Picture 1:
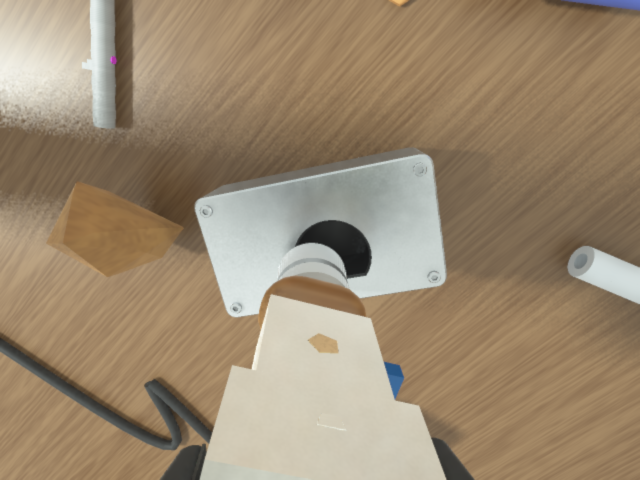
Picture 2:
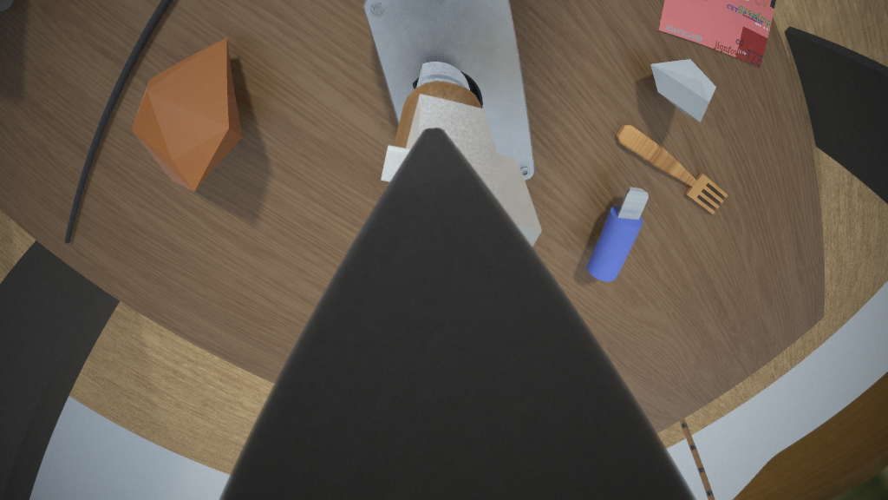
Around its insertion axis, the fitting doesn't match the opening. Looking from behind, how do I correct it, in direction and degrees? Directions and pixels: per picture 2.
Counter-clockwise by 28°
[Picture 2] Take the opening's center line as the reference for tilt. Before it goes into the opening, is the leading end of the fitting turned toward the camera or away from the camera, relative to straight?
toward
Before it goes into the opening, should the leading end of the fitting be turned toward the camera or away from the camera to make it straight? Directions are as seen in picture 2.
away
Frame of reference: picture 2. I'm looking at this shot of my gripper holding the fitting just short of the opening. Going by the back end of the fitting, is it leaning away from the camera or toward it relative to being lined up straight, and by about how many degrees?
Away from the camera, 6°
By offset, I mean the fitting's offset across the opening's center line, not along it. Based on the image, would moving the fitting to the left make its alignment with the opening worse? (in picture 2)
Yes
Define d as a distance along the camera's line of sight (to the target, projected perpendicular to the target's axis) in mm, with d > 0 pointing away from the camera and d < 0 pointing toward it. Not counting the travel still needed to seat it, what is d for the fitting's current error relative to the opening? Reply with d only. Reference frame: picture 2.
-8
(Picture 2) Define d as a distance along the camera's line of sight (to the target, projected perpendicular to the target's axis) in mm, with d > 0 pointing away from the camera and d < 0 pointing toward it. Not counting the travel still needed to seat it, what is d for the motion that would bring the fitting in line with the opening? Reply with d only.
8
